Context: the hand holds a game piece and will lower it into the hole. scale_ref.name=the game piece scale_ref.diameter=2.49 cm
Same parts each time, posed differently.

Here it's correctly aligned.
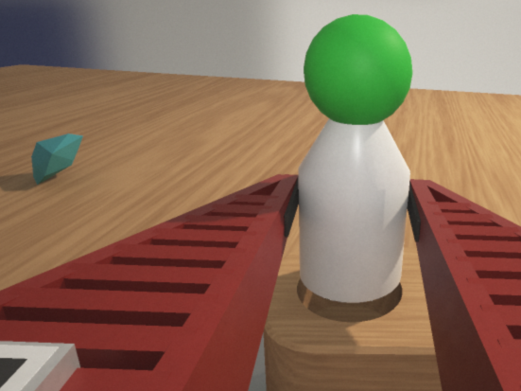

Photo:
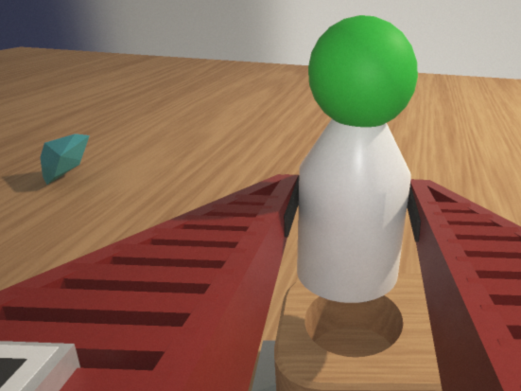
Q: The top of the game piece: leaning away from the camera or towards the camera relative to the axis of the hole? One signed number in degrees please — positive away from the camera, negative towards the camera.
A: 2

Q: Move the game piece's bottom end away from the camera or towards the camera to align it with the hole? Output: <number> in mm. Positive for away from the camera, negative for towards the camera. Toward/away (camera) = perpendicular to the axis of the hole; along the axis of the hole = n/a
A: 2.1

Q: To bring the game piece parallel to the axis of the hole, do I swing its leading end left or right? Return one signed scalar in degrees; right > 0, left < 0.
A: 2
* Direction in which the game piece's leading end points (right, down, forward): [-0.07, 0.92, 0.39]

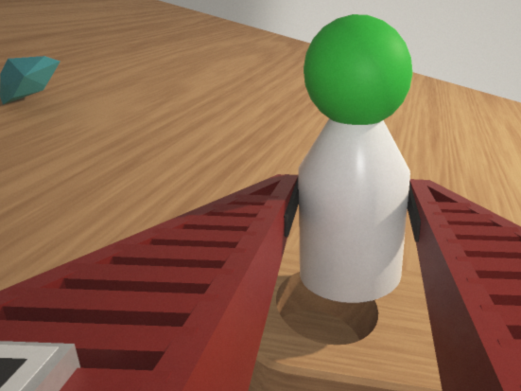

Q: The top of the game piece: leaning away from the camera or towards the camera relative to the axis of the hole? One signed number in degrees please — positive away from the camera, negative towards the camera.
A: 3

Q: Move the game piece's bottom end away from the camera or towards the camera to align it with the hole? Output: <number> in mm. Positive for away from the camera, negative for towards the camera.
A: -1.9

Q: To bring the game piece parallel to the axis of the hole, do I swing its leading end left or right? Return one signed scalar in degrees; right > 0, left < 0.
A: -12
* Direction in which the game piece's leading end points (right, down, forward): [-0.04, 0.93, 0.37]

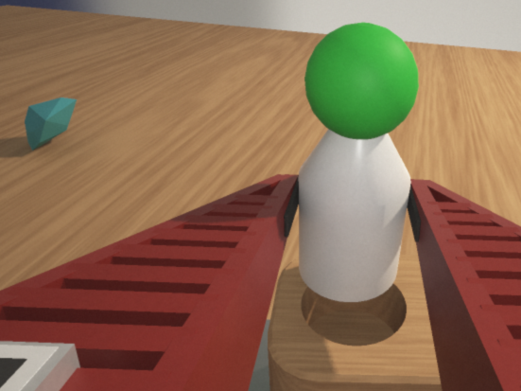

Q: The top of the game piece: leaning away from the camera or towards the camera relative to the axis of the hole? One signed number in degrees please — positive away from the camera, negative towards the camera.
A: -3

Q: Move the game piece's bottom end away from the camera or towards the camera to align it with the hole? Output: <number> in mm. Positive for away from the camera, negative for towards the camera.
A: -6.1

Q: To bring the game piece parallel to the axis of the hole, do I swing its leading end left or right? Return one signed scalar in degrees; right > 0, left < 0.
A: 0
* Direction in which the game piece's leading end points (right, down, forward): [-0.06, 0.85, 0.52]

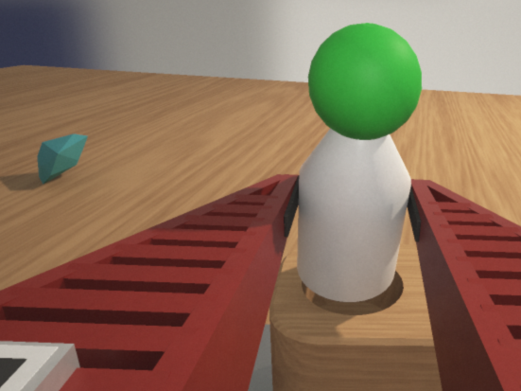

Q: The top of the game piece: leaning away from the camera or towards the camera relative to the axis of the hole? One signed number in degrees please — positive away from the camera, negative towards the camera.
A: -10

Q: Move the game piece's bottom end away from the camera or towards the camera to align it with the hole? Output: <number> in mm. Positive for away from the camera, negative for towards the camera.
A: 0.1

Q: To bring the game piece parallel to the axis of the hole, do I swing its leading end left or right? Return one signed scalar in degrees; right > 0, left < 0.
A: 3
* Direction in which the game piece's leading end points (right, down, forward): [-0.09, 0.85, 0.53]

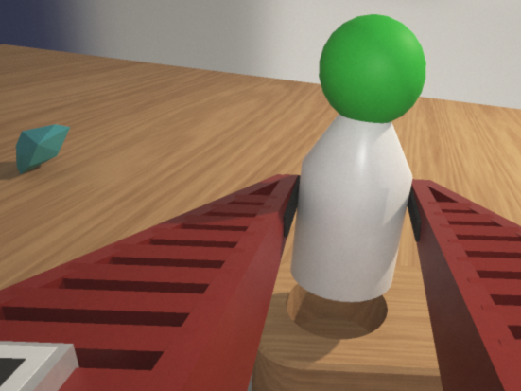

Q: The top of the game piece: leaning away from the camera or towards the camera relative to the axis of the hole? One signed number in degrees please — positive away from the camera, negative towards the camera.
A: 3

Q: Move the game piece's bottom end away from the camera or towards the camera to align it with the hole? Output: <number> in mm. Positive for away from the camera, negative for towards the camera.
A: 2.9

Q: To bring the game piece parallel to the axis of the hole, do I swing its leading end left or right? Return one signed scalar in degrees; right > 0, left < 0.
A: 2
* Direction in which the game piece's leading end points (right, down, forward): [-0.14, 0.94, 0.32]

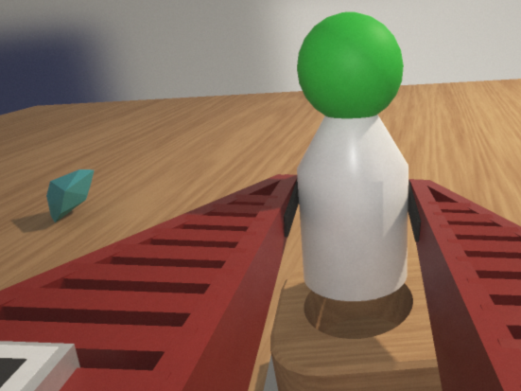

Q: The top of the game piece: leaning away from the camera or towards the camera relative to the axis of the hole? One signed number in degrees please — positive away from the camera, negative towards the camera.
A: 5

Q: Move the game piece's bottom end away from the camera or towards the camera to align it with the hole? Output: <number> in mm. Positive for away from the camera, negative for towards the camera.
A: -2.7

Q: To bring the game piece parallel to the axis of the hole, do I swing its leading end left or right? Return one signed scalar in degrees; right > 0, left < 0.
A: 4
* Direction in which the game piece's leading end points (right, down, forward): [0.02, 0.96, 0.29]

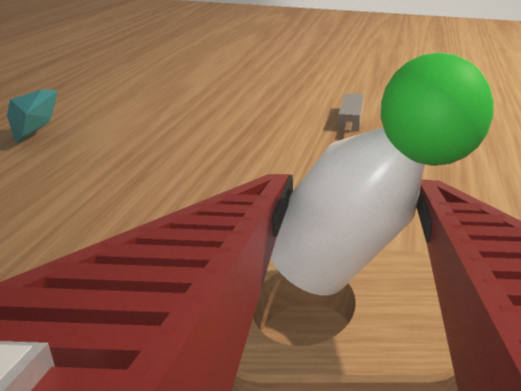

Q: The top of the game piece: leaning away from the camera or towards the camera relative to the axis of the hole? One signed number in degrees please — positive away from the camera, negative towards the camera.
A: -6

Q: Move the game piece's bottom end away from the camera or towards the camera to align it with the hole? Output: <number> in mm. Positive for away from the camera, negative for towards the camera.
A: -5.2

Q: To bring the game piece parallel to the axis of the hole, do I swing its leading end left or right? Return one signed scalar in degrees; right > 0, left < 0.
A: 34
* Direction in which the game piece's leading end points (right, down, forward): [-0.59, 0.67, 0.45]
